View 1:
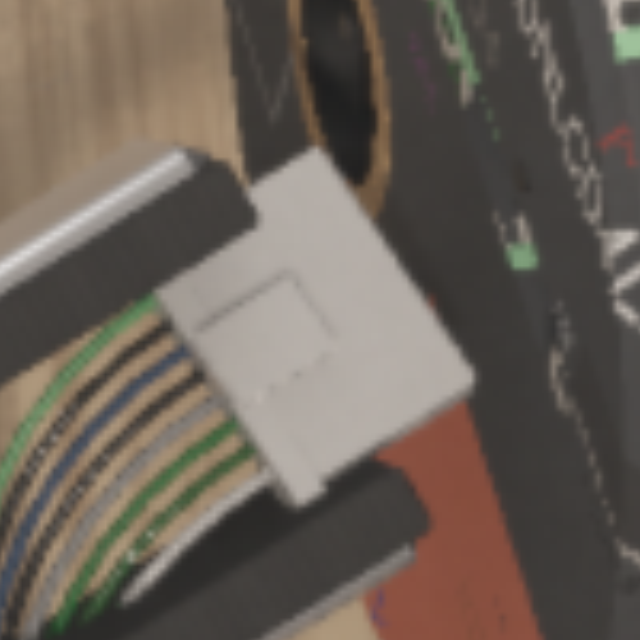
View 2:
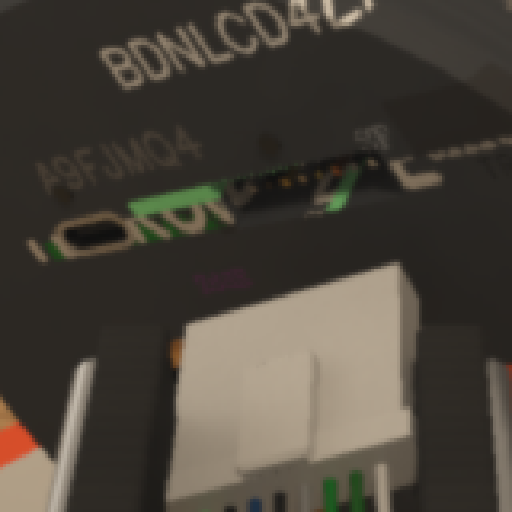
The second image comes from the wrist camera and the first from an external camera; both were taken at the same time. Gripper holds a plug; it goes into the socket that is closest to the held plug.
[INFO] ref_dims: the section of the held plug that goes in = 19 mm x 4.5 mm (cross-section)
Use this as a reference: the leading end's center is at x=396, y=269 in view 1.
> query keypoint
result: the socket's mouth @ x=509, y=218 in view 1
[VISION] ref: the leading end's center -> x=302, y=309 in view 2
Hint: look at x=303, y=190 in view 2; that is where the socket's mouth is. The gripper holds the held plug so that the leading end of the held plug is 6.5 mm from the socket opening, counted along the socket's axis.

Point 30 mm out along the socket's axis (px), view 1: x=67, y=298
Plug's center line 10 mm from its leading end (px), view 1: x=269, y=349
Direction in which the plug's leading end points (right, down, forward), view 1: [0.85, -0.53, 0.02]
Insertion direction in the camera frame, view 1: [0.98, -0.18, 0.09]
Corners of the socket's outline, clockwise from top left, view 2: x=207, y=185, x=374, y=147, x=406, y=195, x=238, y=229
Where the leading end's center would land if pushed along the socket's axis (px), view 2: x=333, y=245
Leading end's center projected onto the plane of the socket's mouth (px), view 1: x=489, y=252
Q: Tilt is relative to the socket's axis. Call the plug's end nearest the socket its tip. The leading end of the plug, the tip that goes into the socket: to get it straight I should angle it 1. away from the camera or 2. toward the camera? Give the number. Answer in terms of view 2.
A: 2
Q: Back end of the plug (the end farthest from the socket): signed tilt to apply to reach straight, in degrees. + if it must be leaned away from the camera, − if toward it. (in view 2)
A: 8°
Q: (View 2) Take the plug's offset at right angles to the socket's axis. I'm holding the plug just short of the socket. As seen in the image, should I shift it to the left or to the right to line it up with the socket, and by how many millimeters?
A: To the left, 4.4 mm
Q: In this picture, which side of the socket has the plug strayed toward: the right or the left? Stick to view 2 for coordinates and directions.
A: It has strayed toward the right.
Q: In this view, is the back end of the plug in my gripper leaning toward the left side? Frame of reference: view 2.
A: No
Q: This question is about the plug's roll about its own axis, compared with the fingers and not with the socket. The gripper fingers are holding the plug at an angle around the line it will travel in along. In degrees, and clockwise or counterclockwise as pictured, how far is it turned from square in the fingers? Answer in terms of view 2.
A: 22 degrees, counterclockwise
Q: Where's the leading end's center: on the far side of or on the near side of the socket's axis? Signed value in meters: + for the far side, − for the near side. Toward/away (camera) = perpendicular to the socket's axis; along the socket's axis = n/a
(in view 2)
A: 0.0042
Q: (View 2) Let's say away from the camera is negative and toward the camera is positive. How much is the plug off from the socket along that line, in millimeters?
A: -4.2 mm
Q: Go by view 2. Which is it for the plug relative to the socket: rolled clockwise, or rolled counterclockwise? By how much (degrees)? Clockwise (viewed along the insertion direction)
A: Clockwise, 12°
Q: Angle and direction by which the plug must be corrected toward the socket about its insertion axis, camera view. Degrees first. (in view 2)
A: 12° counterclockwise
